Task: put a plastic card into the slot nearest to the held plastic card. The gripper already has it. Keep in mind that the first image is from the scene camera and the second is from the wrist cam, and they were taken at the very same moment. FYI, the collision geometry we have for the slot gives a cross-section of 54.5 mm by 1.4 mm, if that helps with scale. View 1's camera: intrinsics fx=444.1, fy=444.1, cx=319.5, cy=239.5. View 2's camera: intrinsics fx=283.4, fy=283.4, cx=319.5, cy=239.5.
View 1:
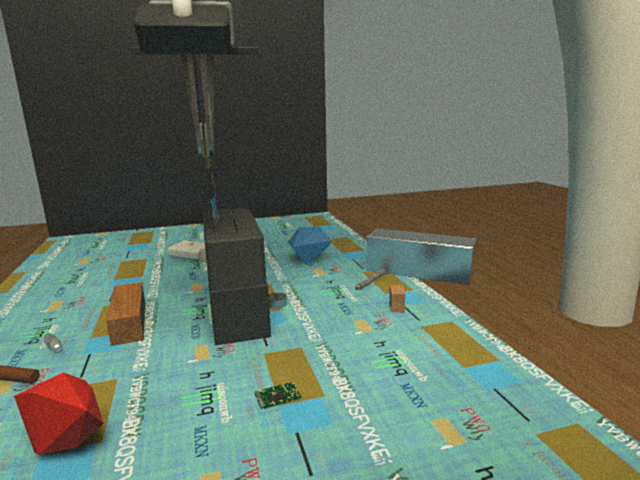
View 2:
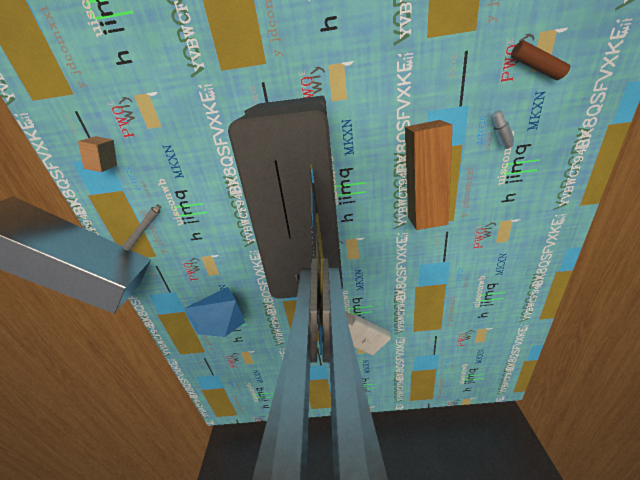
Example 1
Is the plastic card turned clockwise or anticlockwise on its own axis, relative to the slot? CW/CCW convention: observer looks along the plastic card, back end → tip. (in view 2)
clockwise
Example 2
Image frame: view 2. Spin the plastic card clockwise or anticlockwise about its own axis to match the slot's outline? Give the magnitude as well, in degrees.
anticlockwise, 6 degrees
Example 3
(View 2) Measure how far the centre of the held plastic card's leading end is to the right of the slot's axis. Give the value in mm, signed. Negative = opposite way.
18.1
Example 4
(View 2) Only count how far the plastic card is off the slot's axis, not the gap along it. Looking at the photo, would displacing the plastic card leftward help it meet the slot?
Yes
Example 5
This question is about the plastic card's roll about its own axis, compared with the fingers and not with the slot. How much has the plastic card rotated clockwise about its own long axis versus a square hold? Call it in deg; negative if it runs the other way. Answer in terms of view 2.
0
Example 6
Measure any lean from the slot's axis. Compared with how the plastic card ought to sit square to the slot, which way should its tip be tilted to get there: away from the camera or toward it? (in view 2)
Away from the camera
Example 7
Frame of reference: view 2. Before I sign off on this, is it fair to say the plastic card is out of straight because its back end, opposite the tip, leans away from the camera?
Yes
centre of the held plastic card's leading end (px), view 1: [217, 220]
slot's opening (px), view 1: [235, 225]
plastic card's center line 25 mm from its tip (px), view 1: [214, 197]
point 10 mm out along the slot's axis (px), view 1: [234, 216]
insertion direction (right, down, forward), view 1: [0.02, 0.95, 0.30]
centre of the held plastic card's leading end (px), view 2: [311, 206]
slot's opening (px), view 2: [283, 202]
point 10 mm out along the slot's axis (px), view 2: [281, 208]
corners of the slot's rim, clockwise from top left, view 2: [274, 161], [276, 161], [291, 237], [289, 237]
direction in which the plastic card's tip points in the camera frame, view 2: [-0.07, -0.57, 0.82]
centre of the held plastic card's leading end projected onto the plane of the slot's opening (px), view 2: [311, 202]
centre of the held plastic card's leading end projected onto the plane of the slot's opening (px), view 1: [217, 226]
